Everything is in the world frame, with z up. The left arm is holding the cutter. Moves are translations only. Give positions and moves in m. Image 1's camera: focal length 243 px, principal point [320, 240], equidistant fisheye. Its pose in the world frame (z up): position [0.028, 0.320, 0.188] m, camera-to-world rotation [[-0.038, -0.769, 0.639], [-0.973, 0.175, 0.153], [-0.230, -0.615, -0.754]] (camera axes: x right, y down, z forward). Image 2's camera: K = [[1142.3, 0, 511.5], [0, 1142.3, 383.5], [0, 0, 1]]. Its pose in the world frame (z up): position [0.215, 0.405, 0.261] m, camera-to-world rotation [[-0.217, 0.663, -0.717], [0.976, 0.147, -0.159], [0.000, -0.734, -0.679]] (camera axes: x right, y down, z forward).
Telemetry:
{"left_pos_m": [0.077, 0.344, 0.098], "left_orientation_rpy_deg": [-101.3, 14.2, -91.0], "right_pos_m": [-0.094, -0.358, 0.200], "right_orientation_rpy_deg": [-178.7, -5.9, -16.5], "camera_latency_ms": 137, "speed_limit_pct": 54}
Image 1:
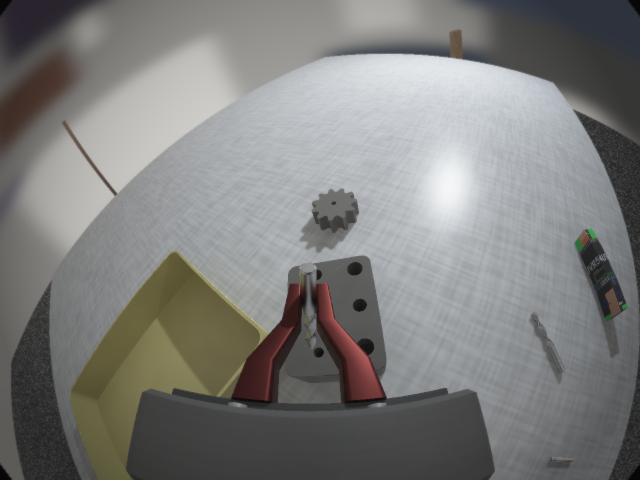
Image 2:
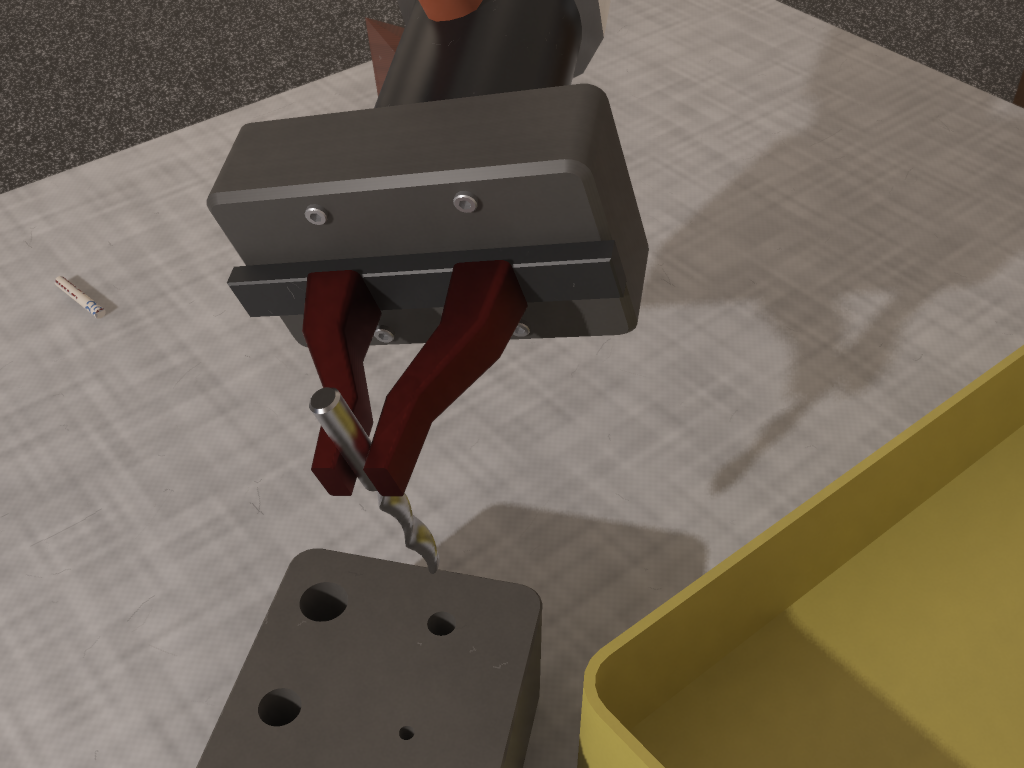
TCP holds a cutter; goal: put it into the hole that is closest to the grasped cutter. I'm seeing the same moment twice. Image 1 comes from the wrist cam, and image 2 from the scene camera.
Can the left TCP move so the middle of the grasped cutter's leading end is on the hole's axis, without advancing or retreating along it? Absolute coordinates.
[0.077, 0.345, 0.098]
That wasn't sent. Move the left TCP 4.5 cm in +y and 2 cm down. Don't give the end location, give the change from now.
[0.000, 0.045, -0.020]
